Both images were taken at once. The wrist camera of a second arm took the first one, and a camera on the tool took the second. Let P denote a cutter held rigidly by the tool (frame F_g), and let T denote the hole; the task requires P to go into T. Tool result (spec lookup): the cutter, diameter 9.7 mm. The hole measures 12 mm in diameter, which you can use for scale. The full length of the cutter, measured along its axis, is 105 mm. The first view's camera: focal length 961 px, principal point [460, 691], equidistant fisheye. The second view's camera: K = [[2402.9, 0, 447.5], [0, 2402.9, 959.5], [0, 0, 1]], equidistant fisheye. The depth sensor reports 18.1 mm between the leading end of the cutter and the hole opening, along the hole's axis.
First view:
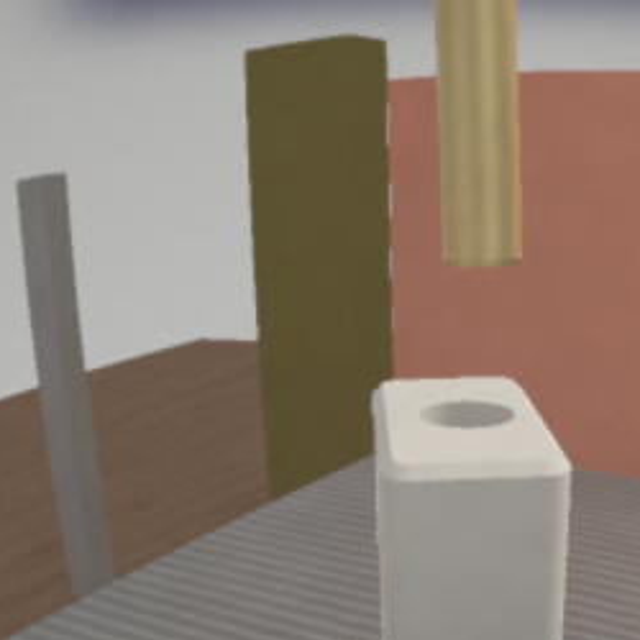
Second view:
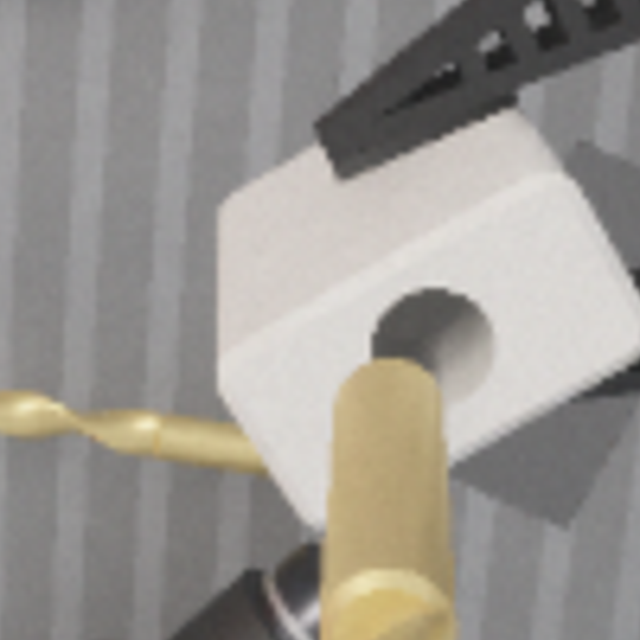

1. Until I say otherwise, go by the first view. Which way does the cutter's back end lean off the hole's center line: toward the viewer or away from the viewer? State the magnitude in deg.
5° away
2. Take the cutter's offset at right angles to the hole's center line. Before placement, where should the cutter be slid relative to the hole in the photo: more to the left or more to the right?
It should be slid more to the left.
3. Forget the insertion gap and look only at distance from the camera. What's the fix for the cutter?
Move it toward the camera.
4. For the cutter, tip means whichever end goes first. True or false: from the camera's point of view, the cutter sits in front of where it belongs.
False
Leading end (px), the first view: [482, 265]
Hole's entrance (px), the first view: [467, 414]
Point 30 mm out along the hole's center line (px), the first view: [467, 173]
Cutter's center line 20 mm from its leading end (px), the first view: [478, 108]
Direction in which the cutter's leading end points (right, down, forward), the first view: [0.03, 0.88, 0.47]
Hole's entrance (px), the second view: [433, 349]
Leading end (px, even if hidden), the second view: [389, 406]
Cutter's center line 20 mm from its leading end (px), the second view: [388, 491]
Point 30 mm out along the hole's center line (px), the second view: [462, 442]
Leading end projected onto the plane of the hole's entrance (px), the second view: [377, 353]
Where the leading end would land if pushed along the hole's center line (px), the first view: [481, 403]
